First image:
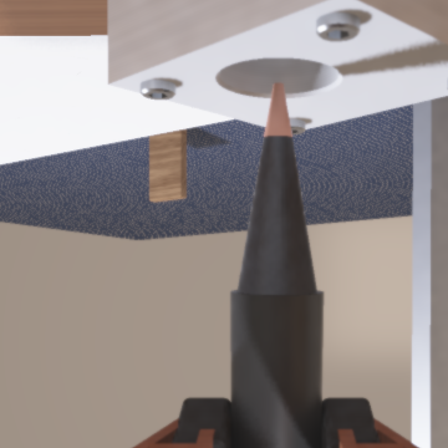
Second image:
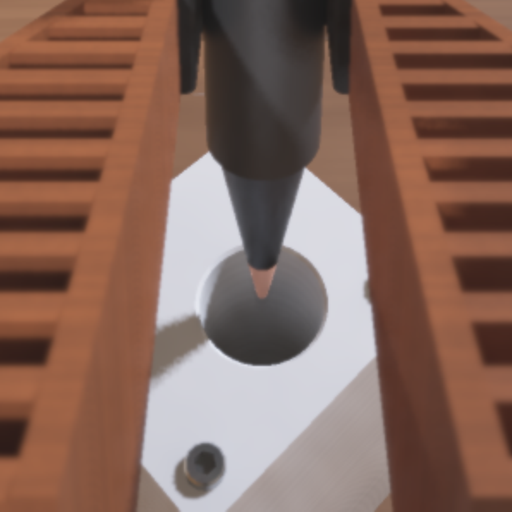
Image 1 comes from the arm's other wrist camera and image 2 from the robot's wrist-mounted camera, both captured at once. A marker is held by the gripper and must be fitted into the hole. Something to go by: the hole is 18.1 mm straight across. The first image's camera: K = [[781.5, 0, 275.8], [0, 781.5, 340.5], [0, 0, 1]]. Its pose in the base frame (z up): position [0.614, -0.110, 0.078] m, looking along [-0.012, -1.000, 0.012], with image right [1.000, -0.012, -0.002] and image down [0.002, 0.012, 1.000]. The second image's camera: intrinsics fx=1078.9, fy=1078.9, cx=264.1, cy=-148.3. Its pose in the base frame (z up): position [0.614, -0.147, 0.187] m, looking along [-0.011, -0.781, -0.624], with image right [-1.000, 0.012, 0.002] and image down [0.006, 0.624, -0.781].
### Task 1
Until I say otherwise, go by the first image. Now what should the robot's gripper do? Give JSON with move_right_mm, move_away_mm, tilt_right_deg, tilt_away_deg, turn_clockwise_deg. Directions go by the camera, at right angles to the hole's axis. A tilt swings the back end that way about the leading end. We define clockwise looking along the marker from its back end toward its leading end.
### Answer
{"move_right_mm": 0.1, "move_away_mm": -1.1, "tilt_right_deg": 0, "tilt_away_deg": -7, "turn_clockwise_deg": 0}
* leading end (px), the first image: (278, 83)
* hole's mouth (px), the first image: (278, 79)
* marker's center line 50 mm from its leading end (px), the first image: (276, 404)
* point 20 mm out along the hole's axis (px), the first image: (278, 212)
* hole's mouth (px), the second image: (261, 302)
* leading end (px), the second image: (262, 293)
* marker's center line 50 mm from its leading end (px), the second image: (264, 28)
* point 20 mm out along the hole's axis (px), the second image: (261, 223)
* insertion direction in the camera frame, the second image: [0.00, 0.78, 0.62]
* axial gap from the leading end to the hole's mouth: 0.2 mm
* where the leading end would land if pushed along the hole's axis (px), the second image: (262, 294)
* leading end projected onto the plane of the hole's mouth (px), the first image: (278, 82)
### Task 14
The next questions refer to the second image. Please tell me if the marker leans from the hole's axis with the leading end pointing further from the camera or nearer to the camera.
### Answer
nearer
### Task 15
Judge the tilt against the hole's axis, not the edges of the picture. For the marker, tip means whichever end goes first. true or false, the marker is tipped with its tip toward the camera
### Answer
true
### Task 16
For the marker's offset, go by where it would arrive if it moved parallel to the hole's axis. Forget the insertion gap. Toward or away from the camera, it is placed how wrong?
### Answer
Too far away from the camera
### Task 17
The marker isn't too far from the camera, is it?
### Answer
Yes, it is.
